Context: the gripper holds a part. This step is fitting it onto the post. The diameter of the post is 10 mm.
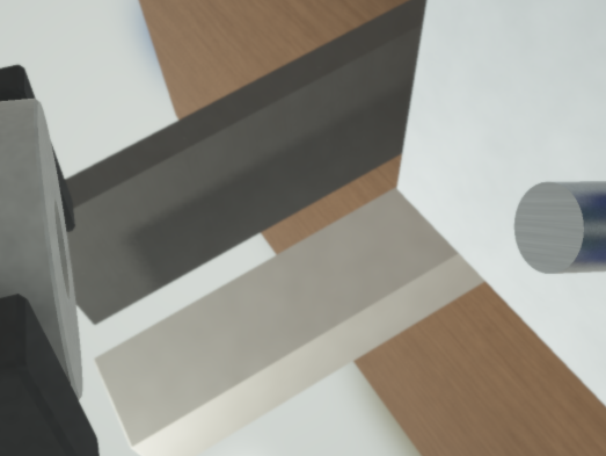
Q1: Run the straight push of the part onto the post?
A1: Not yet. Tilt the part's rear end 6.6 degrees toward the top of the picture, pivoting on its leading end. Shift the part 0.9 mm toward the top of the picture and 6.0 mm toward the viewer. Then push it straight on.
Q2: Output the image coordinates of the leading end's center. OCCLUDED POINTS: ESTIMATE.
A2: [62, 249]
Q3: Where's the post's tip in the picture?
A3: [546, 227]
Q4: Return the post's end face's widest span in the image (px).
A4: 92 px
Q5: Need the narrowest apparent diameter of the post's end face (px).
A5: 69 px
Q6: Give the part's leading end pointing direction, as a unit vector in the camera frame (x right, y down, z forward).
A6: [0.97, -0.14, 0.20]
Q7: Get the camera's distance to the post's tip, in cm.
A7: 7.2 cm
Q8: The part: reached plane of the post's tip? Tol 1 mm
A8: No
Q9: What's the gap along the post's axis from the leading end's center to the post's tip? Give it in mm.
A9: 51.2 mm
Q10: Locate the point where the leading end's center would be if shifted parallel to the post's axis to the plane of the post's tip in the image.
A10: [508, 236]
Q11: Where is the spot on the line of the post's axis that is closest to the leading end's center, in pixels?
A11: [57, 240]
